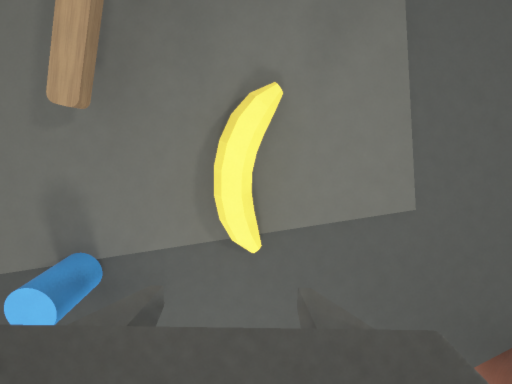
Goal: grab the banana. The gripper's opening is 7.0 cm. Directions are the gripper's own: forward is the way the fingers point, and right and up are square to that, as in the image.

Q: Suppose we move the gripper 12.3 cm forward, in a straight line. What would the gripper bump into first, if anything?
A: The table

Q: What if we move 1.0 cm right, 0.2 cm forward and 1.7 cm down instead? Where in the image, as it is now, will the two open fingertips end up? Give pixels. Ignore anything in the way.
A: (185, 322) and (313, 324)

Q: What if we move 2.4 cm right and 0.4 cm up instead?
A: (209, 289) and (343, 291)

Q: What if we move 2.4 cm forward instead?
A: (176, 273) and (291, 274)
